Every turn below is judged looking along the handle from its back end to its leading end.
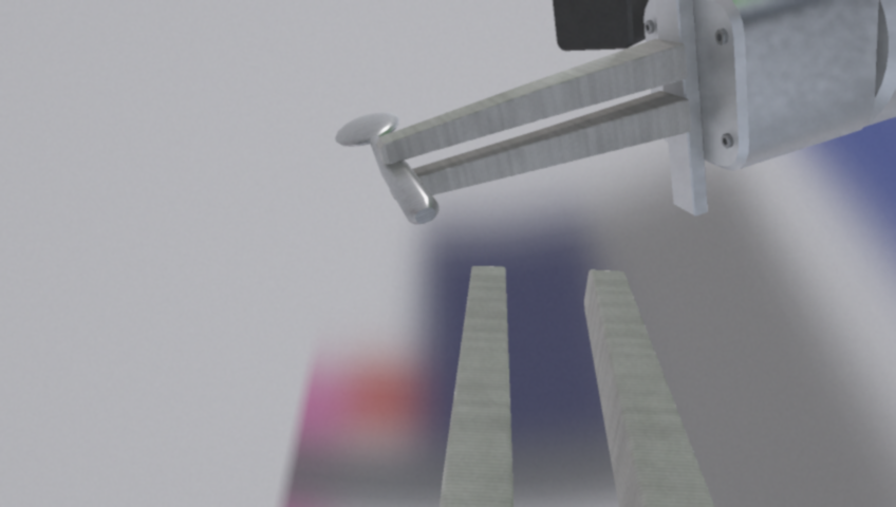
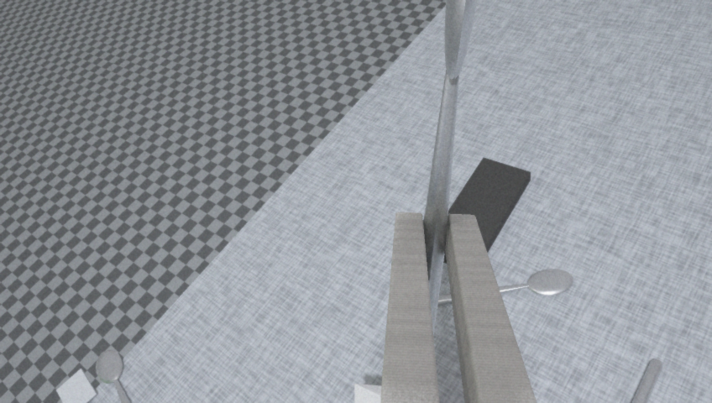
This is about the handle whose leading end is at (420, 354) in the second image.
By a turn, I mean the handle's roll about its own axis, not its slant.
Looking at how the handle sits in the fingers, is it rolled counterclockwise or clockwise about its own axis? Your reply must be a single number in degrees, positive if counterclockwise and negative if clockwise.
-4.5
